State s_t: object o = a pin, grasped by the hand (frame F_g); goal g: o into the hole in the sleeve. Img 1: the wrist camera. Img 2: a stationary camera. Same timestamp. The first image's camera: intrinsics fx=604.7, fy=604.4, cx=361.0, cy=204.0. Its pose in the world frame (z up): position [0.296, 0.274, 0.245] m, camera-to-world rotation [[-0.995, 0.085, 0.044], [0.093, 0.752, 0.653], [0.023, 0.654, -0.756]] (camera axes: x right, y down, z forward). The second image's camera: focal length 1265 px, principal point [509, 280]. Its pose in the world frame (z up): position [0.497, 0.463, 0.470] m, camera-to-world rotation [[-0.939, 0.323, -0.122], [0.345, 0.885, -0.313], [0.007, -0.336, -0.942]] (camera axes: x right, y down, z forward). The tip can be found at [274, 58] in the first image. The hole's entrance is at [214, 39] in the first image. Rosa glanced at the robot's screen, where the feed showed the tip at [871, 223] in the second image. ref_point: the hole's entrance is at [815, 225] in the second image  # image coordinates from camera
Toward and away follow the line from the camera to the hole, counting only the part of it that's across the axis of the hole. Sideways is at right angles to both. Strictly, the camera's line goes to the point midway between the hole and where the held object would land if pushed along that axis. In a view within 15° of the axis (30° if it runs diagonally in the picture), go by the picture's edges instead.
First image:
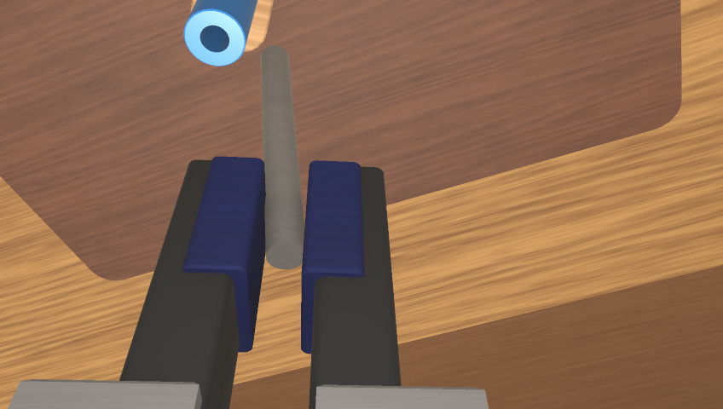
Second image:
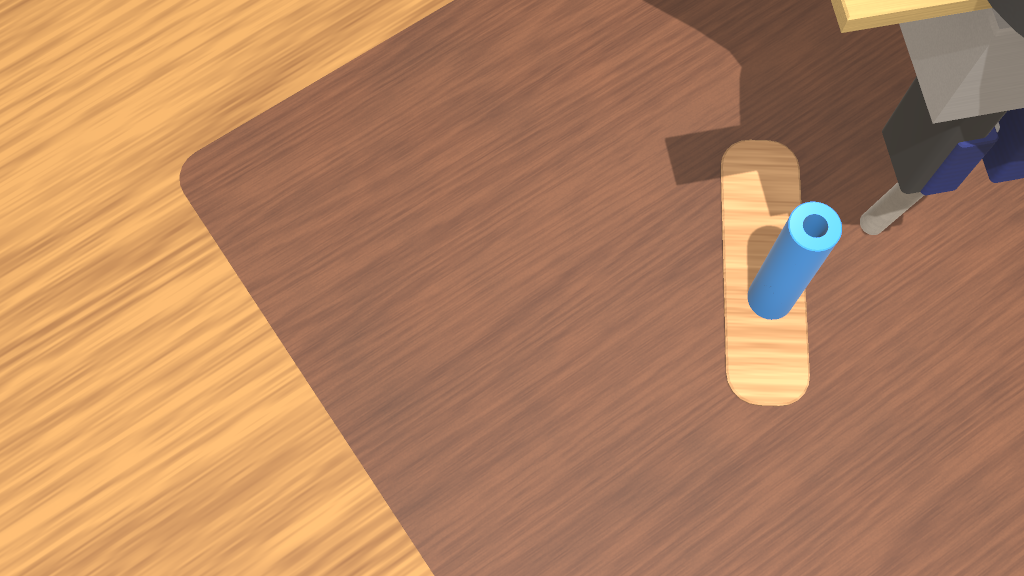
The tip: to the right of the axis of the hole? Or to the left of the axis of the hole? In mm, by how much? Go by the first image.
18.0 mm right
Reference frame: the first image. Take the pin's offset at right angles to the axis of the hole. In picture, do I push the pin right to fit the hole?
No
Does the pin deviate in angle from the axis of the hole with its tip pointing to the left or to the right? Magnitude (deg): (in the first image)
7 deg left
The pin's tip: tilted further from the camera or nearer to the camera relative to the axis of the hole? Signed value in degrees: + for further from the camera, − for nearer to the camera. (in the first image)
-1
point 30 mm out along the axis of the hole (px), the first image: [196, 91]
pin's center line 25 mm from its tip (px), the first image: [277, 106]
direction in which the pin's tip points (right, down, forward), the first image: [-0.13, -0.69, 0.71]
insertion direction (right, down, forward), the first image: [-0.02, -0.65, 0.76]
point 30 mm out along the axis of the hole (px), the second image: [838, 189]
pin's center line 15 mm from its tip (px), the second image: [890, 206]
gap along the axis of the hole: 3.0 mm
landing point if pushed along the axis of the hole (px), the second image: [869, 226]
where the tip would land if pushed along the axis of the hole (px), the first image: [275, 53]
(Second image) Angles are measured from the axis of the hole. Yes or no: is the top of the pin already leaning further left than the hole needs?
no
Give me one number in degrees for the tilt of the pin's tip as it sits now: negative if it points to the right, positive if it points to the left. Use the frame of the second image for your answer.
+7°
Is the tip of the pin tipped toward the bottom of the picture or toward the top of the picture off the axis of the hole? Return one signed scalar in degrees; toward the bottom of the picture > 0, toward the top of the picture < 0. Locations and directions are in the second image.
-1
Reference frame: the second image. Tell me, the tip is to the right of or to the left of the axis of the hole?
right
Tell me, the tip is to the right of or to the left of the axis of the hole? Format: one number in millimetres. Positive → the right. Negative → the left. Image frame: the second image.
18.1
